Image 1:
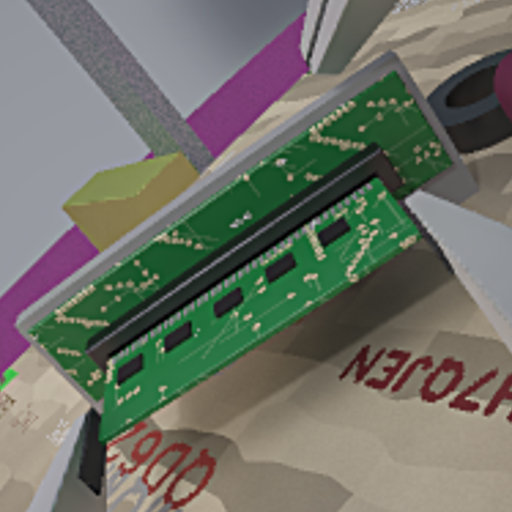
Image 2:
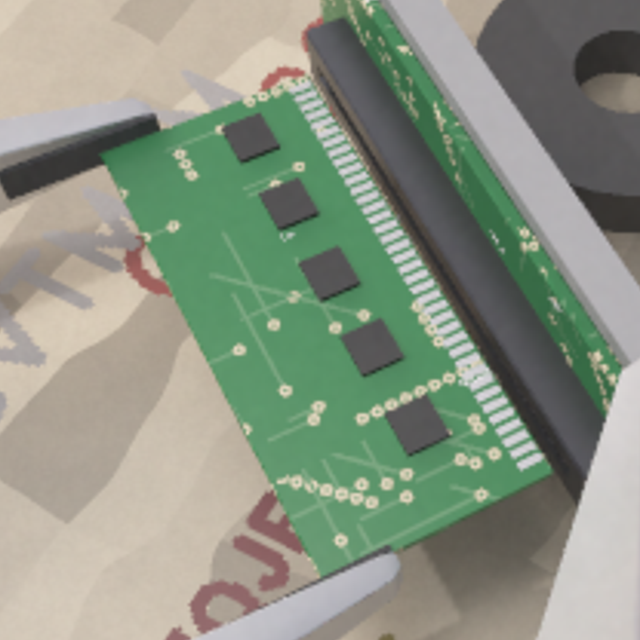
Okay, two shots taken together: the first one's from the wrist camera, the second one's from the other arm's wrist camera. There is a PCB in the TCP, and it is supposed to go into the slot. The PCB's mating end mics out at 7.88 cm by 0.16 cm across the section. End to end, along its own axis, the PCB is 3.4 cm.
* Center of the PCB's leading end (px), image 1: (239, 273)
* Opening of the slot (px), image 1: (239, 271)
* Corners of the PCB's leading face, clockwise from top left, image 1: (114, 356), (370, 181), (374, 186), (118, 360)
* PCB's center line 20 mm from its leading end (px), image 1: (246, 312)
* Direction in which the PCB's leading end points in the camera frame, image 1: [-0.01, -0.49, 0.87]
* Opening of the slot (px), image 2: (433, 257)
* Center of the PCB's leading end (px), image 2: (422, 260)
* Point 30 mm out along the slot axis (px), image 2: (245, 338)
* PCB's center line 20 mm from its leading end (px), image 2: (297, 314)
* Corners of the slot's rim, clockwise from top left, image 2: (322, 75), (561, 459), (560, 465), (323, 83)
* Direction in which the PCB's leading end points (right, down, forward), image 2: [0.87, -0.42, 0.27]
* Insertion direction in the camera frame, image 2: [0.87, -0.42, 0.27]
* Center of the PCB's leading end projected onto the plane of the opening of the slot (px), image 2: (433, 255)
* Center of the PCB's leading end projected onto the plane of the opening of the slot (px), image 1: (239, 270)
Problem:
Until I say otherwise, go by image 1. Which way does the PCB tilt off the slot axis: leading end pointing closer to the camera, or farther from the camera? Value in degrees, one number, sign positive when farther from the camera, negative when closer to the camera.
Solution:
-0.2
